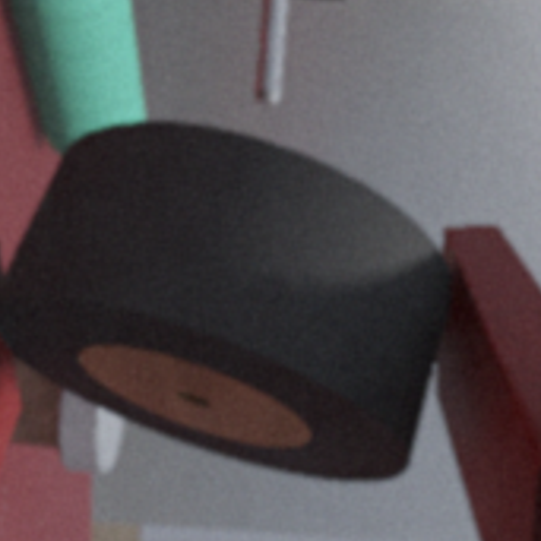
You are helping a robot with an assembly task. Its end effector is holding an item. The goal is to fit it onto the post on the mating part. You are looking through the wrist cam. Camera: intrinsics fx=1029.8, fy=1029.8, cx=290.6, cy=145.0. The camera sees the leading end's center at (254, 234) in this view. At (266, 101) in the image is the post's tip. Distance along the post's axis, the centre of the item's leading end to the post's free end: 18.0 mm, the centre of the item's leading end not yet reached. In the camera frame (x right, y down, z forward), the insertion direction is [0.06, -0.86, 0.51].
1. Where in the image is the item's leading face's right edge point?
(451, 296)

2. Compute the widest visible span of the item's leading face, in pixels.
411 px

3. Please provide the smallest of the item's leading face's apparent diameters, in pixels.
165 px

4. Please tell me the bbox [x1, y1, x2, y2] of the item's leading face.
[63, 115, 455, 325]

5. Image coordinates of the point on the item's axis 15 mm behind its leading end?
(209, 356)

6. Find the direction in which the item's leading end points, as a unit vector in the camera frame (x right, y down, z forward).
[0.30, -0.83, 0.48]

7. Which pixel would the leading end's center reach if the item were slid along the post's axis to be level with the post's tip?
(265, 101)

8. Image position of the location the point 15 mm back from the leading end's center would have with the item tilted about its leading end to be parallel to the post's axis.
(244, 361)

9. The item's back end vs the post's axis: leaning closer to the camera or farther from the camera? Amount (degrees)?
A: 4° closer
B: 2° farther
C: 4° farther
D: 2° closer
B

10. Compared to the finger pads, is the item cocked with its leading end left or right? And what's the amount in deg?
Right, 20°

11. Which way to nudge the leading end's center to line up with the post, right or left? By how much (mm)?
0.0 mm

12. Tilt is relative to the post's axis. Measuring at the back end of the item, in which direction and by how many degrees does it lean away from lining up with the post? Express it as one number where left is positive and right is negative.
+14°

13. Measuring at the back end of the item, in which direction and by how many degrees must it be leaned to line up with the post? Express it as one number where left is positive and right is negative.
-14°
